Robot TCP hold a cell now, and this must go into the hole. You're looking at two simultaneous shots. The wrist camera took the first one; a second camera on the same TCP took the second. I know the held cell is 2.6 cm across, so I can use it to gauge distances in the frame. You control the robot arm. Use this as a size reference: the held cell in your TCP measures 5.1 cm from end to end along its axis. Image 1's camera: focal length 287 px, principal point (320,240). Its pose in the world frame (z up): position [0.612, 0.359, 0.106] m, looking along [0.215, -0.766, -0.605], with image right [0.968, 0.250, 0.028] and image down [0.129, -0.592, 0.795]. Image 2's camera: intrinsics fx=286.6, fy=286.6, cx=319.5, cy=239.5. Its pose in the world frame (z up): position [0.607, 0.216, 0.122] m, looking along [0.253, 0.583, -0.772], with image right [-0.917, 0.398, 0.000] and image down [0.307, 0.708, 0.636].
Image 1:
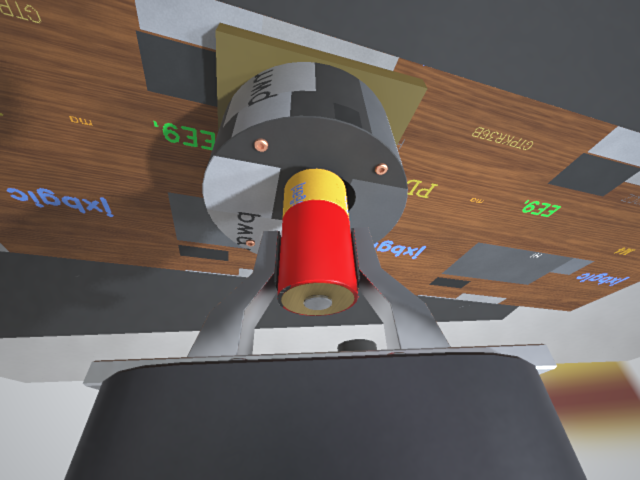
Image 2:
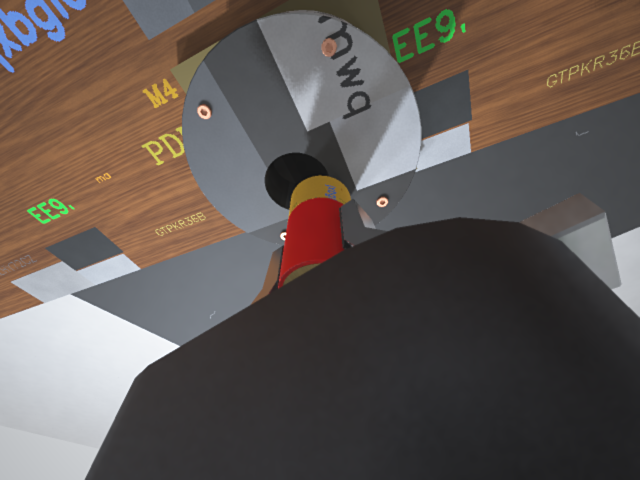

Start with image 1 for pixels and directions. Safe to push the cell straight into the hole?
No. Shift the cell 4 mm right and 11 mm to the far side. Then slide it straight in.
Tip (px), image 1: (315,192)
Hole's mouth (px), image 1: (325,199)
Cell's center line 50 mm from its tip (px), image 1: (317,300)
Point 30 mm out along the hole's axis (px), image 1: (328,251)
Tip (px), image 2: (320,202)
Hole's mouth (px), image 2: (297,184)
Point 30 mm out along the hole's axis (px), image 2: (292,224)
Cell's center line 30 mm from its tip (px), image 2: (321,247)
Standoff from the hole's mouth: 6 mm
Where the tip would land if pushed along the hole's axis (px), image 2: (320,194)
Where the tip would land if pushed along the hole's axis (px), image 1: (314,182)
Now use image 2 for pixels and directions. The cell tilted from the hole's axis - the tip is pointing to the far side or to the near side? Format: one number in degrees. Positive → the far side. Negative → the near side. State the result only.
-0.1
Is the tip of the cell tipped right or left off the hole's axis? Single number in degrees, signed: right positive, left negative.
0.0
